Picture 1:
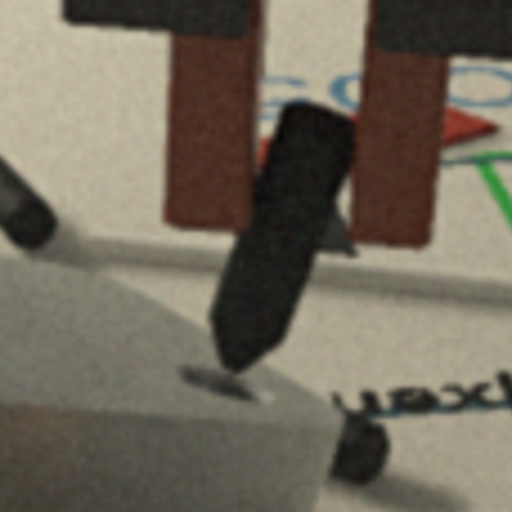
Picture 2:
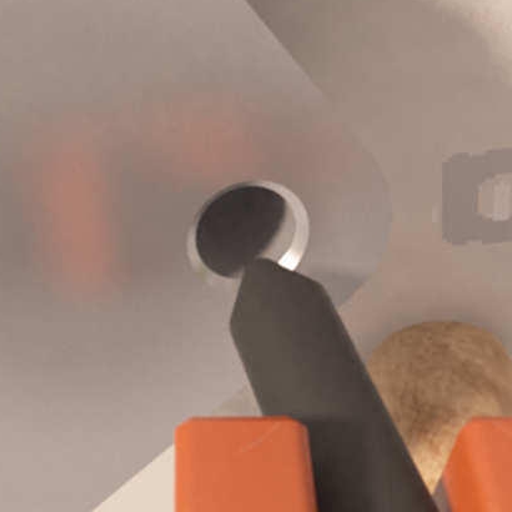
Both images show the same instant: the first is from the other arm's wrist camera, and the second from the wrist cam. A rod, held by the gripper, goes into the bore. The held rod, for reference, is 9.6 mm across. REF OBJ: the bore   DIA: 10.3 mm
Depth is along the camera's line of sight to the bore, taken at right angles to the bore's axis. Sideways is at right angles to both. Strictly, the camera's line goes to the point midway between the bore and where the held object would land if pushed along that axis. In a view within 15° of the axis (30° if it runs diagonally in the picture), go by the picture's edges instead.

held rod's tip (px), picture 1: [232, 366]
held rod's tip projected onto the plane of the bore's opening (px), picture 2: [250, 255]
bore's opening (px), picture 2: [248, 238]
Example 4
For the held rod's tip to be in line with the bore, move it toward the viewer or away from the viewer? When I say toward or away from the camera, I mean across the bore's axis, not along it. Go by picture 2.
toward
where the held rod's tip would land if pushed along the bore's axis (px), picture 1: [225, 388]
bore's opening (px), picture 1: [224, 384]
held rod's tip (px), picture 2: [259, 269]
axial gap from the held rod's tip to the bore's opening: 2.8 mm
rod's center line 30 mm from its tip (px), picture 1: [312, 147]
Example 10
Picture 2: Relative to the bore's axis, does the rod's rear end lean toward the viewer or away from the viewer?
away
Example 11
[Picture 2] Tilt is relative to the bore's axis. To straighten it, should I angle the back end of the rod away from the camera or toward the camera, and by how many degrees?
Toward the camera, 16.3 degrees
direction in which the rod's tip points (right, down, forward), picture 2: [-0.25, -0.65, 0.72]
